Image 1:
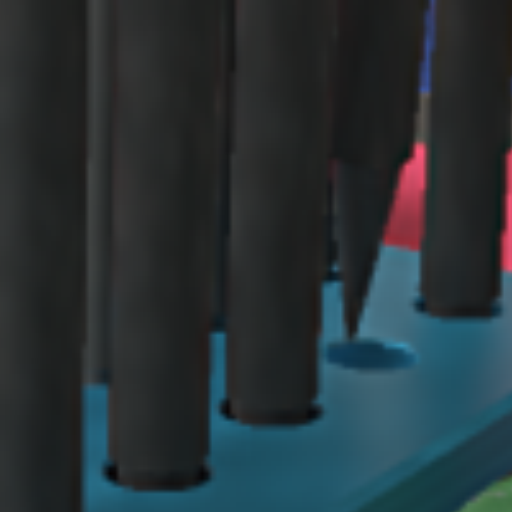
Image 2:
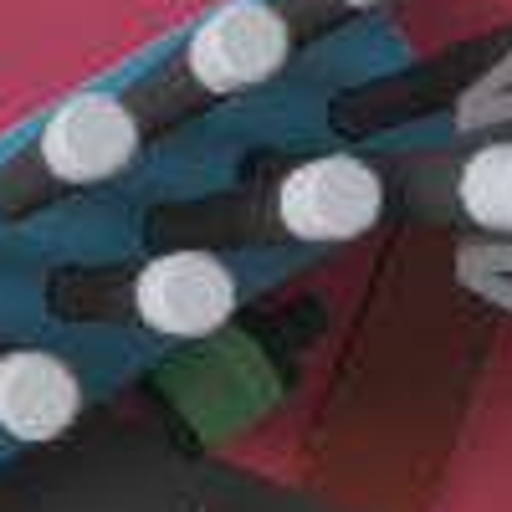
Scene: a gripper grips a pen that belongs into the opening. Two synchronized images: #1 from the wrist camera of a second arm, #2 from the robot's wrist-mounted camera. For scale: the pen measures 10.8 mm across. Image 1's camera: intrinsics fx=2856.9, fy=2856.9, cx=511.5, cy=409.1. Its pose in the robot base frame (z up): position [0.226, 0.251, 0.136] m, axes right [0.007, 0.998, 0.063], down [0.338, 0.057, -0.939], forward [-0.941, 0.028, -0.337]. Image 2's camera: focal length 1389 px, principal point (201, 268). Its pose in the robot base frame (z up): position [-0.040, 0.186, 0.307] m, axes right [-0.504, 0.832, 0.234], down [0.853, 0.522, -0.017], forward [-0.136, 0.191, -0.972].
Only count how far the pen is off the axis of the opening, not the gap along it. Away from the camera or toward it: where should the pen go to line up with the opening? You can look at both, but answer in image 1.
Away from it
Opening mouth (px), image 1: (370, 354)
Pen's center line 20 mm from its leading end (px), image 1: (365, 183)
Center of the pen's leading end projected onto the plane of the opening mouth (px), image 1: (349, 363)
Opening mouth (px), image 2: (263, 172)
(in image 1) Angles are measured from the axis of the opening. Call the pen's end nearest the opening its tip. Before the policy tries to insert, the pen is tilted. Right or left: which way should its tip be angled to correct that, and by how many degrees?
Right, 3 degrees
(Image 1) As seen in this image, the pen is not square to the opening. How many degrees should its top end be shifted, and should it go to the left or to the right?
3 degrees, to the left
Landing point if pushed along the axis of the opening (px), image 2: (245, 180)
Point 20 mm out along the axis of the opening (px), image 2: (291, 163)
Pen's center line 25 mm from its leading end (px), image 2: (284, 180)
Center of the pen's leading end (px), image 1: (350, 339)
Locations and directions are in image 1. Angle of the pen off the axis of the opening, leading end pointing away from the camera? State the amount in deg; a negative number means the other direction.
+4
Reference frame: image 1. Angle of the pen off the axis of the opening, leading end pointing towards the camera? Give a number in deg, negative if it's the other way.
-4
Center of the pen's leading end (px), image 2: (249, 179)
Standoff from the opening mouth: 3.1 mm
